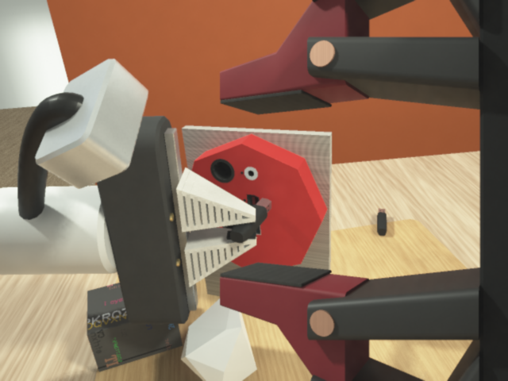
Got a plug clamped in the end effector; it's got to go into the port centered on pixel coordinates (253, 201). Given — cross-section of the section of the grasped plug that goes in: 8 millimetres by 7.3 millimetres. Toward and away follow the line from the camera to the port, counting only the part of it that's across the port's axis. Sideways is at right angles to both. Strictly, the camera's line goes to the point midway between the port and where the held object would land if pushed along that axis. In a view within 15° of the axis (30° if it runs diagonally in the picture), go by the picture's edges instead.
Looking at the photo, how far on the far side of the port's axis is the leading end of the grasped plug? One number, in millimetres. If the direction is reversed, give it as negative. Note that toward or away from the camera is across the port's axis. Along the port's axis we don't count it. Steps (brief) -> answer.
Tip at (267, 203), port at (253, 201)
Gap along the axis ≈ 1.6 mm
Pushed straight in, it lands at (267, 202)
Its miss has a component of 7.2 px closer to the camera
Scale that way ≈ 1.14 px/mm
Offset = 7.2 / 1.14 = 6.3 mm
Answer: -6.3
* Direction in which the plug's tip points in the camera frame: [0.43, -0.43, 0.80]
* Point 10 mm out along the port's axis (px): (248, 207)
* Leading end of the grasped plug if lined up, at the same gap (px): (252, 202)
